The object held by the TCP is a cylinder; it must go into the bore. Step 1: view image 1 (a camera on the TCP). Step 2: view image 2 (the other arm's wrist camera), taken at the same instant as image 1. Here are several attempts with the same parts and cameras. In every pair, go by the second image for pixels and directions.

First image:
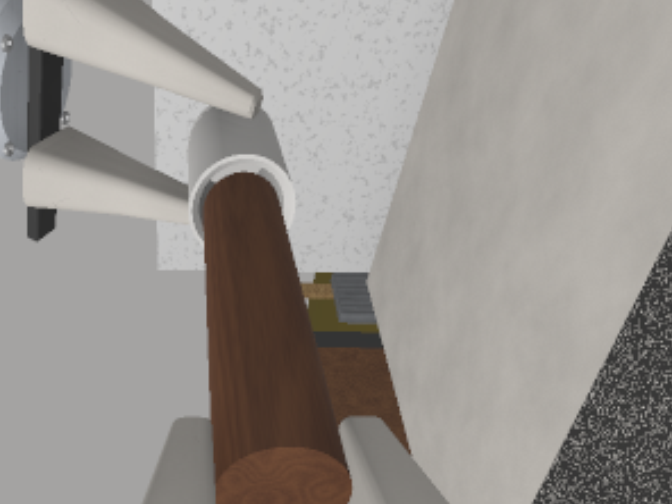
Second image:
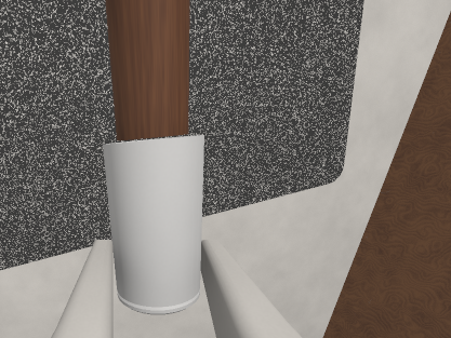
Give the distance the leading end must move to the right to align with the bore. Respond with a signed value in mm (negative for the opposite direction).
0.0
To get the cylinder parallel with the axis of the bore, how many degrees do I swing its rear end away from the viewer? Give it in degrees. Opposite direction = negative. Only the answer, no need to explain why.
0
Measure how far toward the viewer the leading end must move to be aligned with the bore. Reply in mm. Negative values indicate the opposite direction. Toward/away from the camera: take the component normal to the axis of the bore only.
-0.2
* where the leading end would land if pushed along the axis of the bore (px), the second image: [152, 139]

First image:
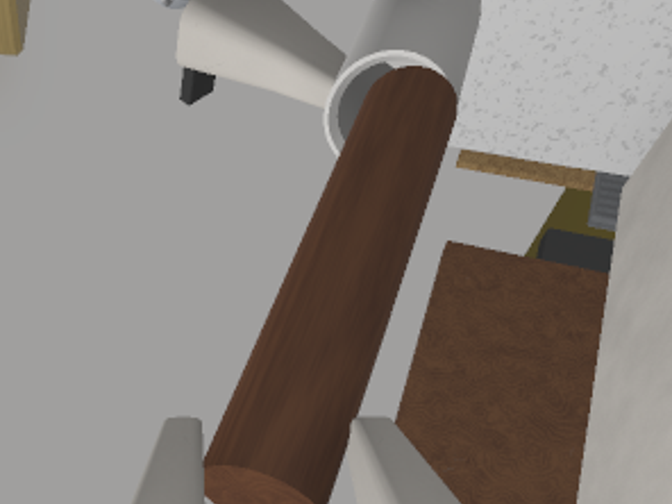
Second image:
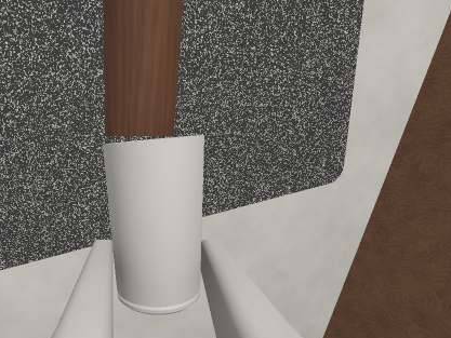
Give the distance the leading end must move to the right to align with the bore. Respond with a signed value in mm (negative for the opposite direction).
4.2
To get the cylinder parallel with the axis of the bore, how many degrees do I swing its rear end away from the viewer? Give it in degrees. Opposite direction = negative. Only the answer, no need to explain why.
1
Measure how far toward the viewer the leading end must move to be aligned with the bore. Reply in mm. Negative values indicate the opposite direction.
3.8
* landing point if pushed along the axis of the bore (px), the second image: [139, 140]

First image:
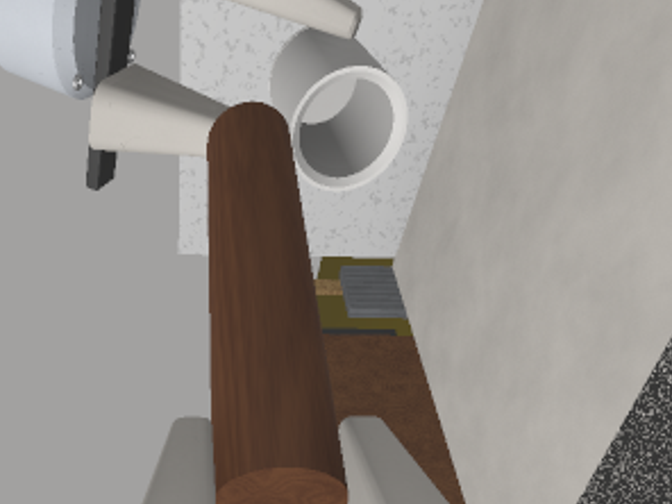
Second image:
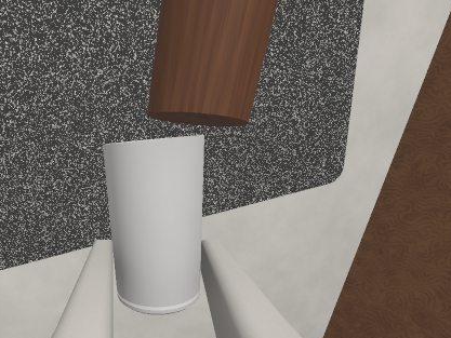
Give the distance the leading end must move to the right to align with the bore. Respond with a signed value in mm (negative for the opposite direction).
-11.5
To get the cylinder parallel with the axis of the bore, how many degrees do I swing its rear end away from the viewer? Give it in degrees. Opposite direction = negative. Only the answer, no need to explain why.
-4
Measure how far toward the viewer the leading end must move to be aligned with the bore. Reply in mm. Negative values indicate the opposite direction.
-24.8
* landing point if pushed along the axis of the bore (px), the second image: [195, 136]
